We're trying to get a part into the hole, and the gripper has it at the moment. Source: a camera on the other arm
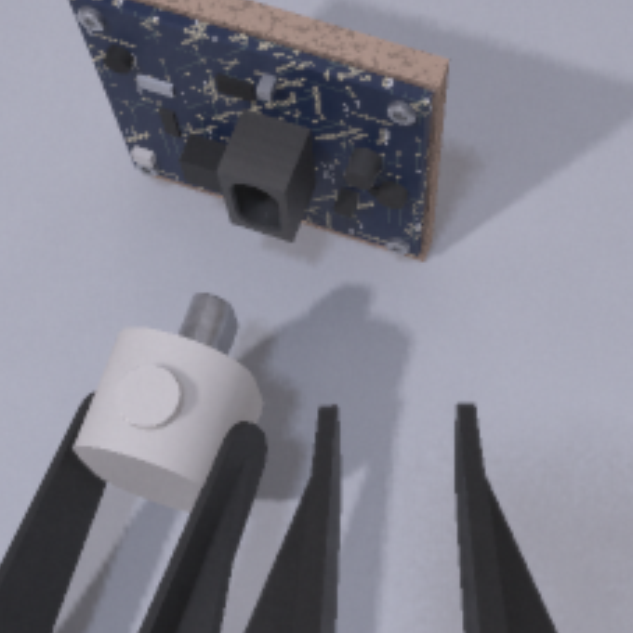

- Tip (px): (216, 310)
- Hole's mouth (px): (256, 208)
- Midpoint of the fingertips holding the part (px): (182, 409)
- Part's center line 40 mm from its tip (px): (156, 471)
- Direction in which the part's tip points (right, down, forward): [0.30, -0.92, 0.27]
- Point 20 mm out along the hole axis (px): (225, 283)
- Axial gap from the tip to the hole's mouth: 26 mm
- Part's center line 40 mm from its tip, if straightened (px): (151, 469)
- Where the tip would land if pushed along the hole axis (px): (256, 212)
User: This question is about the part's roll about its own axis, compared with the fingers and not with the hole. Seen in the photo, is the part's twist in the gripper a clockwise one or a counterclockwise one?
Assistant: It's a clockwise twist.
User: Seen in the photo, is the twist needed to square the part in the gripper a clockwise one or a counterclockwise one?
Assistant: It's a counterclockwise twist.
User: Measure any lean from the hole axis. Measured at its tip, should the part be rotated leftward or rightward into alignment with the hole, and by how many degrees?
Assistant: Rightward, 2°
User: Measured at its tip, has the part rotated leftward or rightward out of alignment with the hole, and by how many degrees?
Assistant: Leftward, 2°
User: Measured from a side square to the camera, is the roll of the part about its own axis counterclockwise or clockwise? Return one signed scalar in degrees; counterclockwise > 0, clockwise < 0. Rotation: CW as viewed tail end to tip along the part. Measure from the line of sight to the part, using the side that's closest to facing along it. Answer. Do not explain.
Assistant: 15
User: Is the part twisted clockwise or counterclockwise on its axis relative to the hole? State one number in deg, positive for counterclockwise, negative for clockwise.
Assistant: 1
